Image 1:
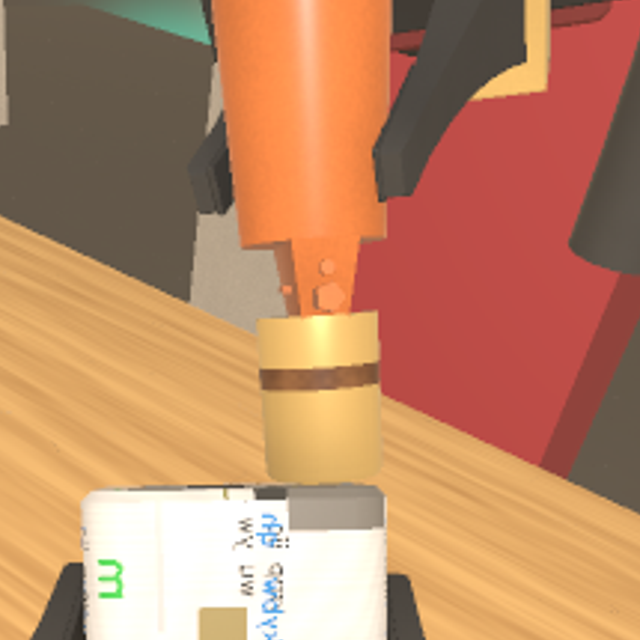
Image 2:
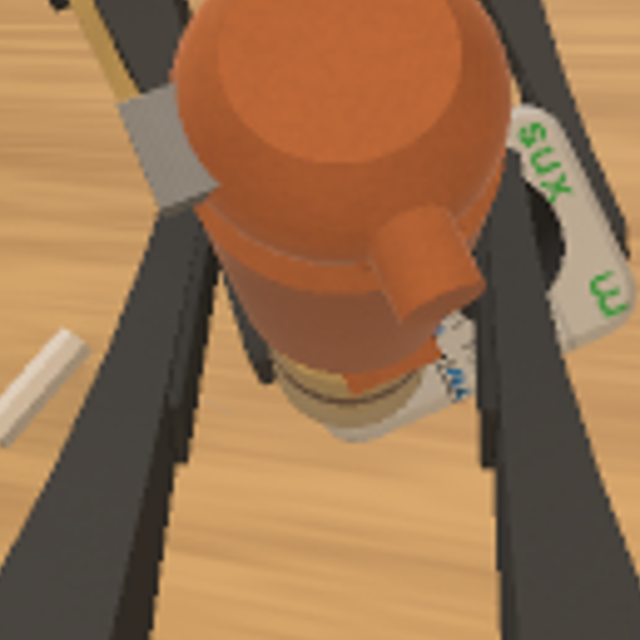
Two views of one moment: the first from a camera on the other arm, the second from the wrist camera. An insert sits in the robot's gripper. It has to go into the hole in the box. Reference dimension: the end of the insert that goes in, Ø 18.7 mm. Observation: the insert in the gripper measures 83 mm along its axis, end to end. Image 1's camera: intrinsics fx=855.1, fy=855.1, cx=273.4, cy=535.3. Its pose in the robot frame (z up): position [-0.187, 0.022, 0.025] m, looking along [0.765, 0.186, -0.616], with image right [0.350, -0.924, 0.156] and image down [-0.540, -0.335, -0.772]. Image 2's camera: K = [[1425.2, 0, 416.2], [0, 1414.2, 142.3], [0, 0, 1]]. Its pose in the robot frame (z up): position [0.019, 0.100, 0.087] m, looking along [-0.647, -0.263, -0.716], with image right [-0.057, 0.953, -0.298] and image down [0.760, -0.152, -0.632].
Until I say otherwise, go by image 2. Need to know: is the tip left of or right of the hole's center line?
left
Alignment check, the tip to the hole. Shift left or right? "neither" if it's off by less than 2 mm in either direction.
right
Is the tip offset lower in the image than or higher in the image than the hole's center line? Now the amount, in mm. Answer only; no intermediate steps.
lower, 13.9 mm
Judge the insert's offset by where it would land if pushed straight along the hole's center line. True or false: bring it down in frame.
False
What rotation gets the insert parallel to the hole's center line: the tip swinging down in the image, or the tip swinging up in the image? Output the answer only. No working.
up
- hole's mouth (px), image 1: (190, 487)
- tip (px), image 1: (324, 473)
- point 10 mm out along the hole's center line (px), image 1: (188, 421)
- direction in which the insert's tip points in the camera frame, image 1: [0.06, 0.96, 0.26]
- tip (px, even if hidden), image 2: (350, 353)
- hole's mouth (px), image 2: (489, 244)
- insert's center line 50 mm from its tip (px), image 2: (345, 216)
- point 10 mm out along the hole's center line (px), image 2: (497, 232)
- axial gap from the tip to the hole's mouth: 1.8 mm
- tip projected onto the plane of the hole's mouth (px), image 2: (350, 354)
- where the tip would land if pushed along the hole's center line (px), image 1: (324, 483)
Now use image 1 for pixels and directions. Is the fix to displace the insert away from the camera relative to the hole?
No
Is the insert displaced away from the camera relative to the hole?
Yes
